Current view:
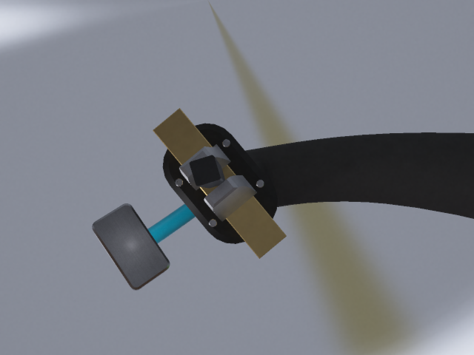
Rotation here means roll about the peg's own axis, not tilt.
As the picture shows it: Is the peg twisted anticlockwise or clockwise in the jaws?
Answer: clockwise
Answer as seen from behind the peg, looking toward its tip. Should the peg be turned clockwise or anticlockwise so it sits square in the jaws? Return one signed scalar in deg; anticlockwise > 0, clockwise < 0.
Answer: -22.6
